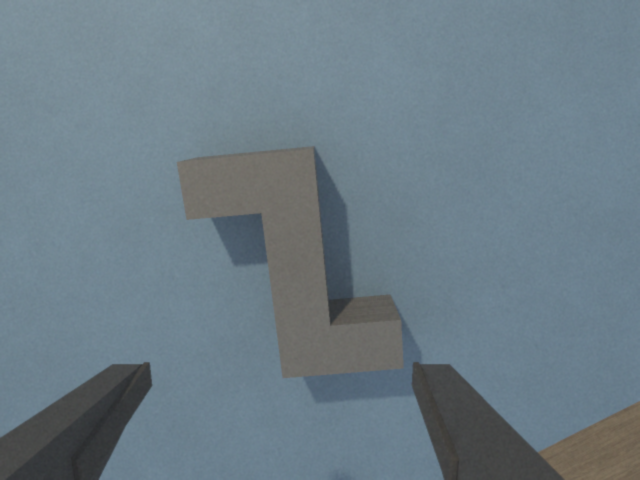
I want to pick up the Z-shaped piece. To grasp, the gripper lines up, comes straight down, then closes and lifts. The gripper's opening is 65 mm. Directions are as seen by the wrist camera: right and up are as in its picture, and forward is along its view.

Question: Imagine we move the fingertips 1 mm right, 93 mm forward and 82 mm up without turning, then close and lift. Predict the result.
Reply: A finger catches its edge, and pushes it aside.
